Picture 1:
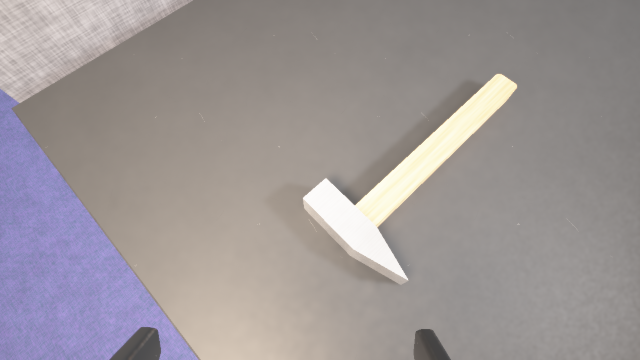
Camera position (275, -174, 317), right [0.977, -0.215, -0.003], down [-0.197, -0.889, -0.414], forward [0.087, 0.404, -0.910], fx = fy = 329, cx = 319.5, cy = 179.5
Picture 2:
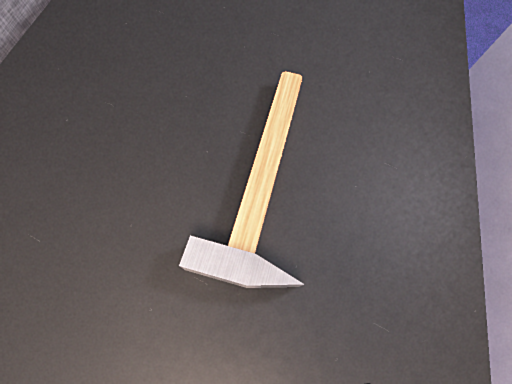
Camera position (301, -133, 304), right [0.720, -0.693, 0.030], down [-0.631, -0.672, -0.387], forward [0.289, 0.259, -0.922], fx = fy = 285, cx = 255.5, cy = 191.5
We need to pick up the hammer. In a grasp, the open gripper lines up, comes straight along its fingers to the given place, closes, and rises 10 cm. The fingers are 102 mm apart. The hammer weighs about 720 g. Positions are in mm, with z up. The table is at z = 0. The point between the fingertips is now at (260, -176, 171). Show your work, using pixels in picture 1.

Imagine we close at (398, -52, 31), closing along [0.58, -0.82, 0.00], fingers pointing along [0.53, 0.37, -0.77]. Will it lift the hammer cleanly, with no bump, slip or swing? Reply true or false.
Open fingertips: (376, 134) and (462, 197)
Their height above the table: 31 mm
Way in: clear.
Between the pads: nothing. They close 5 mm short of it.
Answer: false
